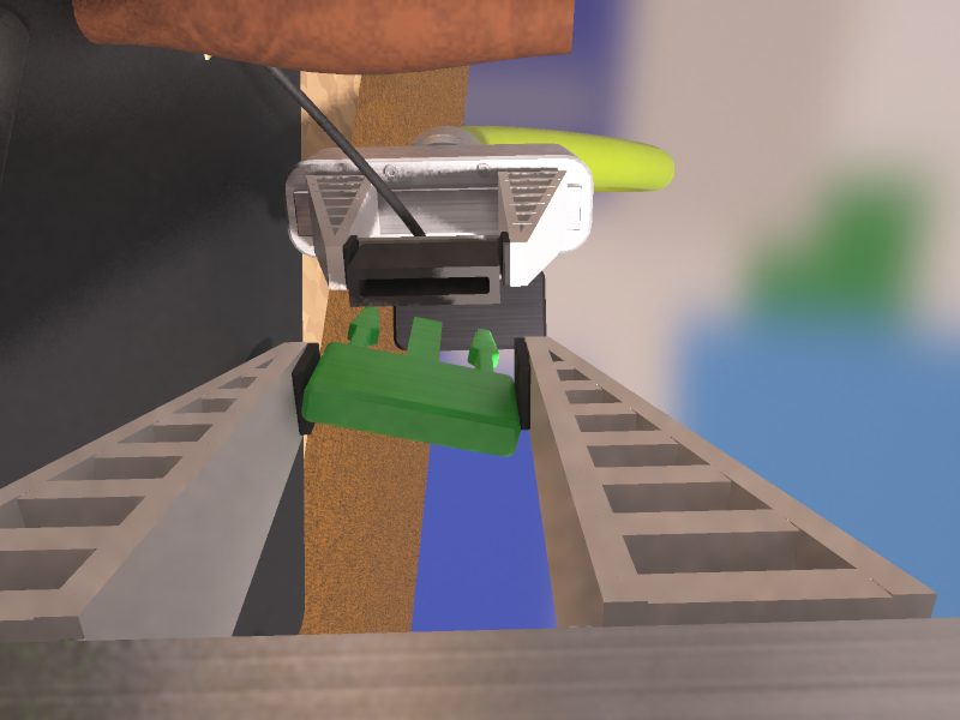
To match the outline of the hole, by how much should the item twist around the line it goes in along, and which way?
Anticlockwise, 13.3°.
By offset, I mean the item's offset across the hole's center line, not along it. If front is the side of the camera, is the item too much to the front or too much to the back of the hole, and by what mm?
Too much to the back, 3 mm.
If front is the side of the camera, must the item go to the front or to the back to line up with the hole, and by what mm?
To the front, 3 mm.
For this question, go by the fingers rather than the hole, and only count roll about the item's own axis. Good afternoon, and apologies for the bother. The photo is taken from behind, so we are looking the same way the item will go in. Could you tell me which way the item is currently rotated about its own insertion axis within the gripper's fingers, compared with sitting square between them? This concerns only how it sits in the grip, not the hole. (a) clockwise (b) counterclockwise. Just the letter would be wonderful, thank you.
a
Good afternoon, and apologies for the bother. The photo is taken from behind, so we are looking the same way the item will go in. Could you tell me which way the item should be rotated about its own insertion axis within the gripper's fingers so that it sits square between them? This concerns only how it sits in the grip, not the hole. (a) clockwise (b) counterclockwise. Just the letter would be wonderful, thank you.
b
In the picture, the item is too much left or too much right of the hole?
Too much right
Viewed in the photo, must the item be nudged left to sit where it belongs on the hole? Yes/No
Yes
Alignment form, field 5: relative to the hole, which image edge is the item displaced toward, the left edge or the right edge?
Right edge
